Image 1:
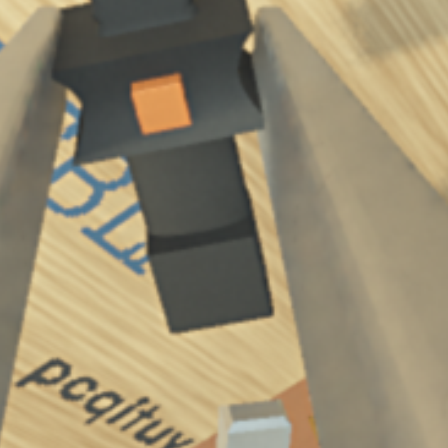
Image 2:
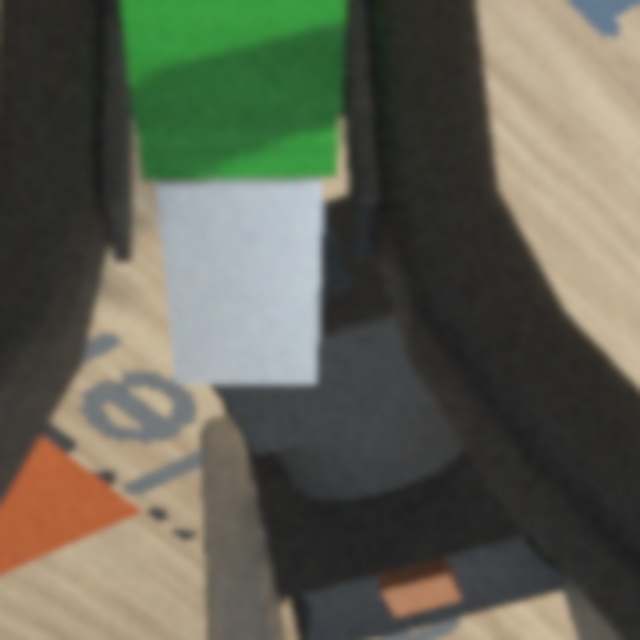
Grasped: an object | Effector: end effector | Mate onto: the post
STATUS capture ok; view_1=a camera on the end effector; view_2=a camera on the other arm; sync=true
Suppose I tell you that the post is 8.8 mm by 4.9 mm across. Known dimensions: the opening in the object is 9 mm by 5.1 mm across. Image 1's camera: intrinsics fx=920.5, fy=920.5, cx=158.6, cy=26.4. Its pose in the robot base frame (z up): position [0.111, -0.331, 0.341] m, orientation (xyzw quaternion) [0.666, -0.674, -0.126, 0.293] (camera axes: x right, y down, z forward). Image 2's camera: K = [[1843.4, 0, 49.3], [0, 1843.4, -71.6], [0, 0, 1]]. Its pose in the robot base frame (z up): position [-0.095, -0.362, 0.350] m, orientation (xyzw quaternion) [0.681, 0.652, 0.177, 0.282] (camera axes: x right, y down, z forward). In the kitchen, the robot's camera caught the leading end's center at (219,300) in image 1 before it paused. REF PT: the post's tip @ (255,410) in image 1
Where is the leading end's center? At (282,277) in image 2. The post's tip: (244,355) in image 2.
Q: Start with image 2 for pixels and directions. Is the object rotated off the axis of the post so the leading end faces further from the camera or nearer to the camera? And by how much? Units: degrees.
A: 0 degrees
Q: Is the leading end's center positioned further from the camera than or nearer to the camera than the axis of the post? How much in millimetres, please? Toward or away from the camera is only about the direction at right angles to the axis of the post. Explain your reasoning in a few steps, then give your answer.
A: Image 2: leading end at (282,277), post at (244,355)
Image 1: leading end at (219,300), post at (255,410)
Let g be the gap along the axis, d the offset away from image 2's camera, and s the offset to the right in image 2
s ≈ 2.6 mm
In image 2 it looks -5.4 mm out along the axis: 0.45 g - 0.89 d + 0.02 s = -5.4
In image 1 it looks 13.7 mm out along the axis: 0.71 g + 0.66 d - 0.24 s = 13.7
Solving: g = 9.9 mm, d = 11.1 mm
Answer: 11.1 mm further
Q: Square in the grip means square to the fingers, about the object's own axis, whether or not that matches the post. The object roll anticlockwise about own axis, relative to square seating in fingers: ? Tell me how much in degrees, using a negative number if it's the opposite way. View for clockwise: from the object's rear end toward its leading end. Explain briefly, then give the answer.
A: Across its leading end, its midline runs from (185,306) to (381,248)
Square in the fingers, that would run from (185,307) to (381,247)
So it's rolled about 0°
Answer: 0
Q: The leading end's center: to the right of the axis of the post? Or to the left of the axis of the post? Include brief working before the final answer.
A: Leading end at (282,277), post at (244,355)
Gap along the axis ≈ 9.9 mm
Pushed straight on, it lands at (282,205)
Its miss has a component of 40.3 px to the right
Scale that way ≈ 15.28 px/mm
Offset = 40.3 / 15.28 = 2.6 mm
Answer: Right
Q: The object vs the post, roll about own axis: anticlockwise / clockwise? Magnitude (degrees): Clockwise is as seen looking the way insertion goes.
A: 10 degrees clockwise
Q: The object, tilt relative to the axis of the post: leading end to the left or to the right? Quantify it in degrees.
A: 15 degrees left
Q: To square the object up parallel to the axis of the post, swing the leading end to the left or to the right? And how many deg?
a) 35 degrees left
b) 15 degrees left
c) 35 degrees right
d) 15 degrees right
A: d
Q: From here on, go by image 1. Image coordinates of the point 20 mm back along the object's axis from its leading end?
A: (190,186)
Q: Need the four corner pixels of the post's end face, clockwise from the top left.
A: (227,405), (277,399), (283,416), (233,422)
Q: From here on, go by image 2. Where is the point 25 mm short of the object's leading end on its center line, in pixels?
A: (360,426)
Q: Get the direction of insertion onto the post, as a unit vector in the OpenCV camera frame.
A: [-0.10, -0.64, -0.76]
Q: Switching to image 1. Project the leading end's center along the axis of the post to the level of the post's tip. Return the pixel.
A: (216,355)
